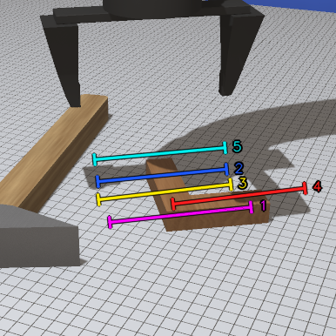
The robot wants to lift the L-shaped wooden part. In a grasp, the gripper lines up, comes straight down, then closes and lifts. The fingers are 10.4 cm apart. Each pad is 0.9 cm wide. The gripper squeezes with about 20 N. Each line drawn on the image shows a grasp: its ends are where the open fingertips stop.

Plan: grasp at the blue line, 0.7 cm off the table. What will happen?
It's held firmly, and lifts cleanly.
